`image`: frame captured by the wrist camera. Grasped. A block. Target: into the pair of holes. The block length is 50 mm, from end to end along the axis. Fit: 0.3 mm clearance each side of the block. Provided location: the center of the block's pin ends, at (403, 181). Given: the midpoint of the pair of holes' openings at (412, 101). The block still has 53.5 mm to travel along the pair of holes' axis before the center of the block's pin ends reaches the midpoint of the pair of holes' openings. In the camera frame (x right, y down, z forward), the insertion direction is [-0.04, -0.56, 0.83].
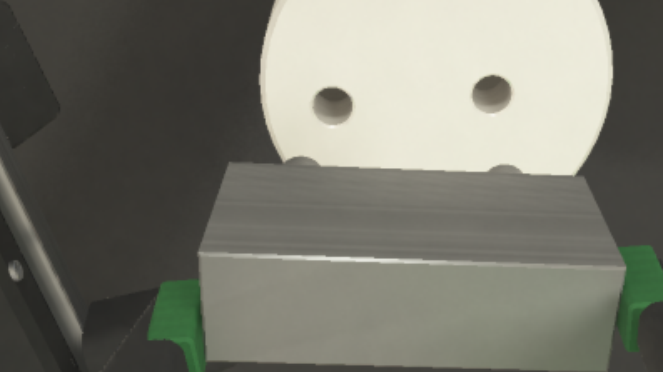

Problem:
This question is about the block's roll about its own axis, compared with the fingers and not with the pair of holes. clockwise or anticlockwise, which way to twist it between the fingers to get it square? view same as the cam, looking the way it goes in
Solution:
anticlockwise
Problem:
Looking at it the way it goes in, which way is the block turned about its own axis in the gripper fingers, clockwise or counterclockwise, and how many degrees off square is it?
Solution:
7° clockwise
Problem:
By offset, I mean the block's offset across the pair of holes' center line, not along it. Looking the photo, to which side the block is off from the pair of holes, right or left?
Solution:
Left
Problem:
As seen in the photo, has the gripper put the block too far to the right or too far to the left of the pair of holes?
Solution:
It has put it too far to the left.
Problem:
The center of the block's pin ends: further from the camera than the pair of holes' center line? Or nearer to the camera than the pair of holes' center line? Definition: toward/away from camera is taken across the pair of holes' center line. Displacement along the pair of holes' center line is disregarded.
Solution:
Nearer
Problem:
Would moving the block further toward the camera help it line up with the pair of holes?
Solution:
No
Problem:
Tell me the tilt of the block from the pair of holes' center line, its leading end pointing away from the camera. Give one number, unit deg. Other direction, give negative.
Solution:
+4
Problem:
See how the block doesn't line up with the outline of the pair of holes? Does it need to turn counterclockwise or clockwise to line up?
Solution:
counterclockwise
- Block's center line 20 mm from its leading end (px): (405, 227)
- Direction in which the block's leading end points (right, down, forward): [-0.03, -0.50, 0.86]
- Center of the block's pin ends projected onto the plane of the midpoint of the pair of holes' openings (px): (395, 77)
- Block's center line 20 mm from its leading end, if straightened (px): (407, 234)
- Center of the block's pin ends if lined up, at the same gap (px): (424, 208)
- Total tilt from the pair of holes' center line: 4 degrees
